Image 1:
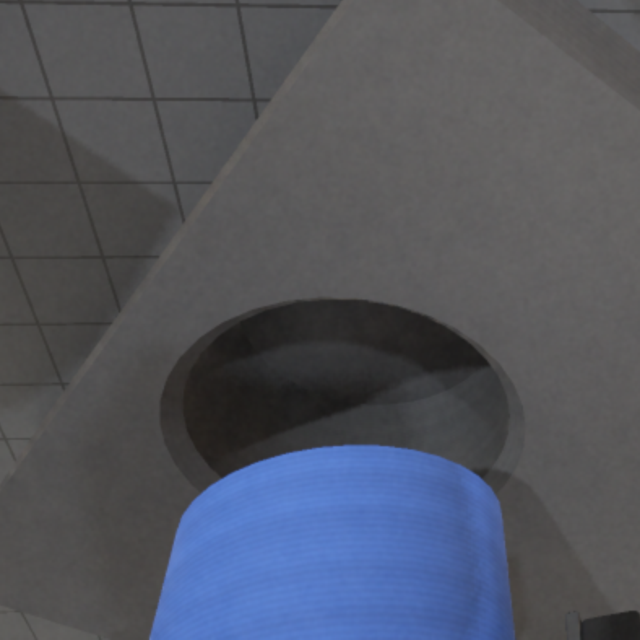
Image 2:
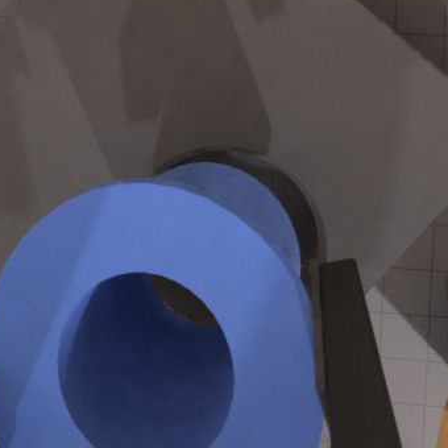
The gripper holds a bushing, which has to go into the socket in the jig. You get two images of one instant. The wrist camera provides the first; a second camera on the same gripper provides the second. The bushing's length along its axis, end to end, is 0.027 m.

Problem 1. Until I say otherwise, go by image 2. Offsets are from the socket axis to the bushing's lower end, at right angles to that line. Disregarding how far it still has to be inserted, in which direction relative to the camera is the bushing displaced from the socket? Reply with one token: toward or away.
toward
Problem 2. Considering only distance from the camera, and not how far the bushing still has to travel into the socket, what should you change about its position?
Move it farther from the camera
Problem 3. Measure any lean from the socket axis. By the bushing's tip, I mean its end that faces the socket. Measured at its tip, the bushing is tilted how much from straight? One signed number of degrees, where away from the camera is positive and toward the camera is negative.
+5°
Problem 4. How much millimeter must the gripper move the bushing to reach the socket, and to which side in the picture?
3 mm to the right
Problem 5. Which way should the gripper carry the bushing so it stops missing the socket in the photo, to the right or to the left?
It should carry it to the right.
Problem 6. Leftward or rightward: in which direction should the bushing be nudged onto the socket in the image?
Rightward
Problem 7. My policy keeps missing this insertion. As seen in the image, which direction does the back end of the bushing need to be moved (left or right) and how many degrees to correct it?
Right, 7 degrees
